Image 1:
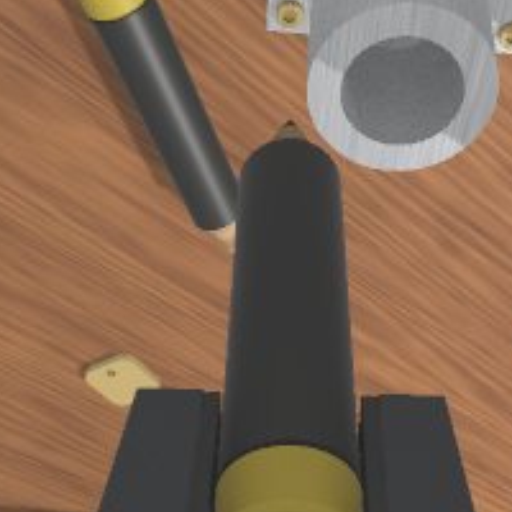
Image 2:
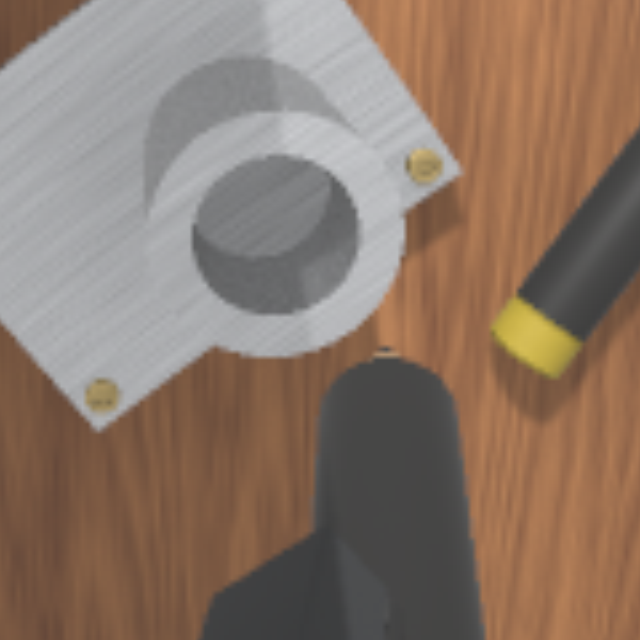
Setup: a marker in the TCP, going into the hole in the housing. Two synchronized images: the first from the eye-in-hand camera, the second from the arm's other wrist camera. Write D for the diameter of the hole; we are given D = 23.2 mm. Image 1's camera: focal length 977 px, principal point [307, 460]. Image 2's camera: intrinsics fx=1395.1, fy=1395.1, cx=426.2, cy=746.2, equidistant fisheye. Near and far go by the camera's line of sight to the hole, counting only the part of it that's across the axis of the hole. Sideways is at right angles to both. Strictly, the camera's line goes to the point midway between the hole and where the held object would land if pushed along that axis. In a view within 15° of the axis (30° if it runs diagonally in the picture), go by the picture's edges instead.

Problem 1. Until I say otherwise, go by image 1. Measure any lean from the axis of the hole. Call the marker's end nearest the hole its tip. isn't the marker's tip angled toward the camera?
no

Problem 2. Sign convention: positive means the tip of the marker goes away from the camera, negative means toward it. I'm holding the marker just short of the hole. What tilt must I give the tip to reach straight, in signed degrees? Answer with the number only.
-10

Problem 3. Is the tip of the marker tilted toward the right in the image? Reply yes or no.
no

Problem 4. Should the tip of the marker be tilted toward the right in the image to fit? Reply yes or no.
yes
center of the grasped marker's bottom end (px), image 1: [290, 124]
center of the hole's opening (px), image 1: [402, 93]
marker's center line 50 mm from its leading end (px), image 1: [289, 288]
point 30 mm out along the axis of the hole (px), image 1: [407, 202]
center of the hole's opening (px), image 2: [276, 236]
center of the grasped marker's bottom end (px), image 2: [385, 352]
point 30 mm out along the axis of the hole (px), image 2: [300, 297]
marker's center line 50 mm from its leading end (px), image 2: [391, 538]
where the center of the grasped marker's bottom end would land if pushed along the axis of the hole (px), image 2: [376, 334]
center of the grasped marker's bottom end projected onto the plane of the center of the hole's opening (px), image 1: [291, 97]

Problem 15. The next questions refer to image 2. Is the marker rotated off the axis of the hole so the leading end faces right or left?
right

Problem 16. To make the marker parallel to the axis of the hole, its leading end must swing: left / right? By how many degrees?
left, 10°
